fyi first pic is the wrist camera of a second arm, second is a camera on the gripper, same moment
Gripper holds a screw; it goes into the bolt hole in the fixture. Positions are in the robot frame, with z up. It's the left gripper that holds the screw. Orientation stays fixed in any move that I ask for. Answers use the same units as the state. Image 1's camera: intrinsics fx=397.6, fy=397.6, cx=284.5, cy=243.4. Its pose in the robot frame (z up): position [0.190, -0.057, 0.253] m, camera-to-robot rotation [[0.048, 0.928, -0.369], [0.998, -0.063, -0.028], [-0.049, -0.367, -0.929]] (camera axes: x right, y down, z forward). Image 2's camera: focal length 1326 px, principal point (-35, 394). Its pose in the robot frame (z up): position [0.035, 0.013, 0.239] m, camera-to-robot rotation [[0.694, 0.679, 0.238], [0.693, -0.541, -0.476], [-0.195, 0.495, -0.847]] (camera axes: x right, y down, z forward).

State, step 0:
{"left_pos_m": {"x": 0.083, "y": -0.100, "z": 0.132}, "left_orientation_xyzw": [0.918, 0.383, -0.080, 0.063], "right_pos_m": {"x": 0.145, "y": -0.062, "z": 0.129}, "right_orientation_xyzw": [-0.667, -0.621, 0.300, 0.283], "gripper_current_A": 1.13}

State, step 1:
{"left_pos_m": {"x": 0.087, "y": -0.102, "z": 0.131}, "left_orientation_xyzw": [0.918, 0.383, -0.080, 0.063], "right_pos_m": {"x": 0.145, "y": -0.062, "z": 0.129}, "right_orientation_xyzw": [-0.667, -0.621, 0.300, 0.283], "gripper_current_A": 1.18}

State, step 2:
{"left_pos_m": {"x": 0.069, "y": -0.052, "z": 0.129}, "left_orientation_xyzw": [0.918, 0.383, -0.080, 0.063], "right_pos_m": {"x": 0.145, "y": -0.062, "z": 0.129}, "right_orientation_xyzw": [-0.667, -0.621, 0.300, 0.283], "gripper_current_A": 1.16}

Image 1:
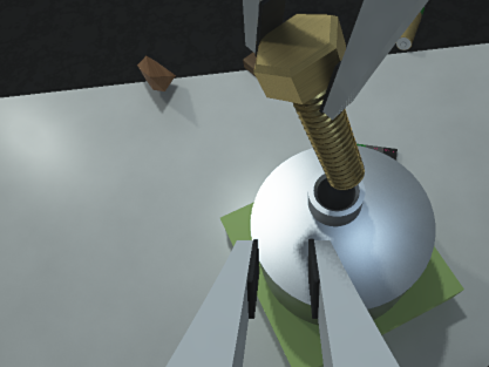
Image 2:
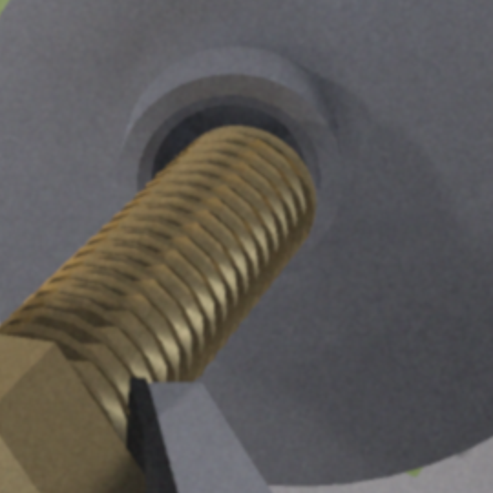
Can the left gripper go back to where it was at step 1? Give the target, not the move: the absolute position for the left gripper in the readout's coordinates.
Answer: {"x": 0.087, "y": -0.102, "z": 0.131}
